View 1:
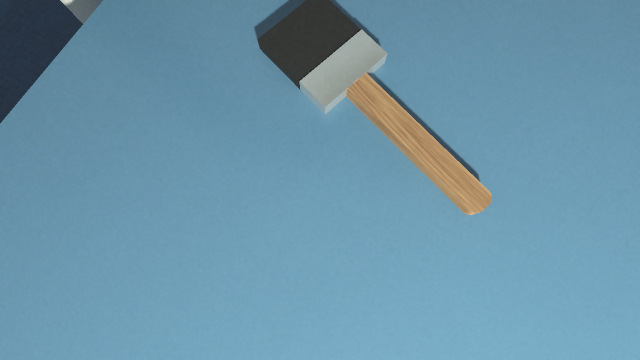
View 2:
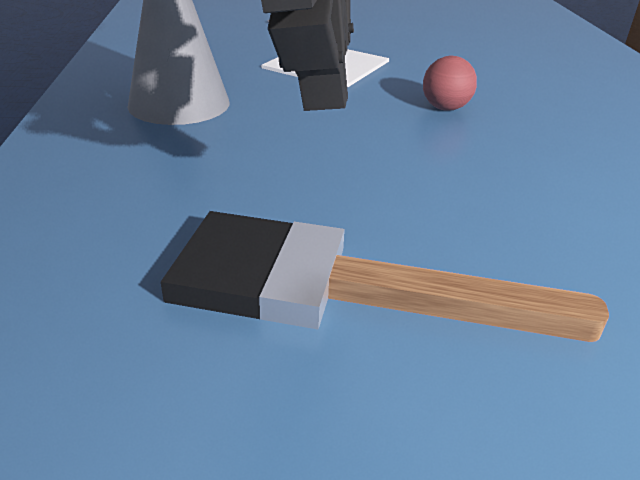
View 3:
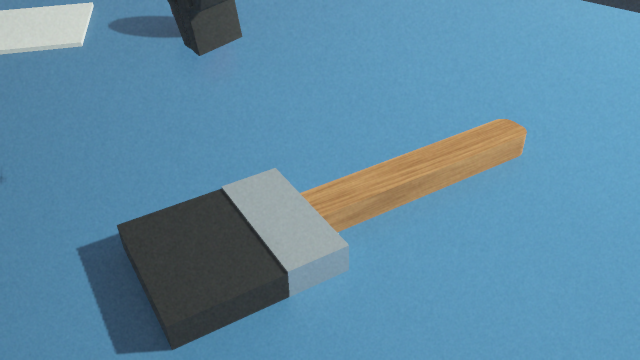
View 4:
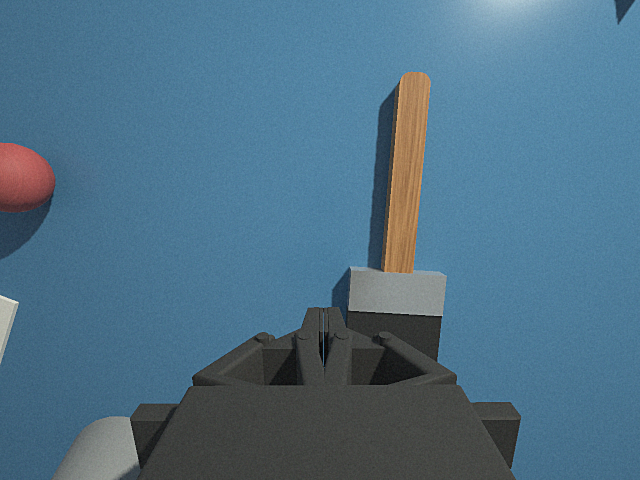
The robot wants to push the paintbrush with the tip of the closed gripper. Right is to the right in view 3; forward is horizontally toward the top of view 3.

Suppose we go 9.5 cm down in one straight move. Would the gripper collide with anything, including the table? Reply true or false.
true
